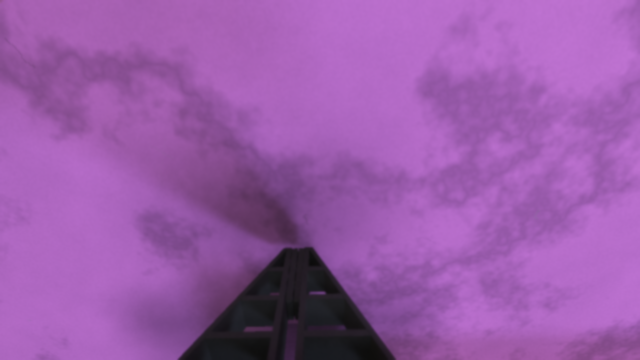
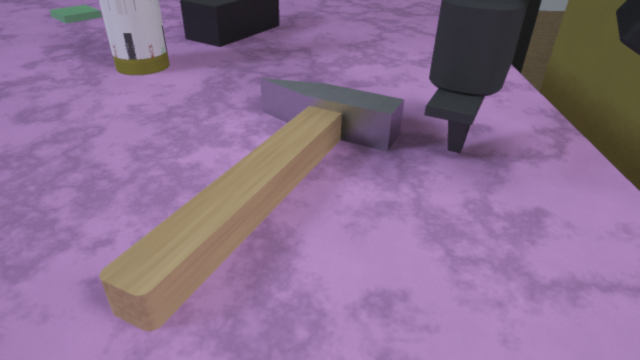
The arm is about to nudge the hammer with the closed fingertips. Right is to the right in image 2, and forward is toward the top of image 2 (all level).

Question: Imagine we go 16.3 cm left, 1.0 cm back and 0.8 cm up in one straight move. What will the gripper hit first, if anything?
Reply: The hammer
